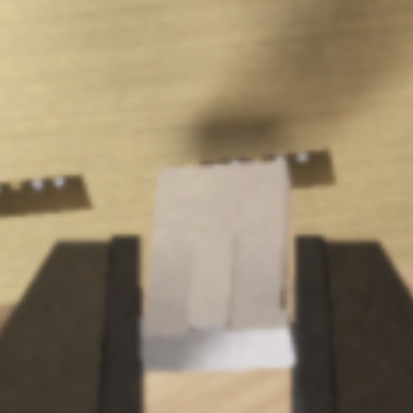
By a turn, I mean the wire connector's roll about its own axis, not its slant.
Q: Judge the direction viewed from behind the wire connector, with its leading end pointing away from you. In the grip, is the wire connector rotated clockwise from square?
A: No
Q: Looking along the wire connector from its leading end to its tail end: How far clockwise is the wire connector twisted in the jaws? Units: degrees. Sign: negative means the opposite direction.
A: +9
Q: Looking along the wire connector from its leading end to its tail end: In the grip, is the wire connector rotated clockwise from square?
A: Yes
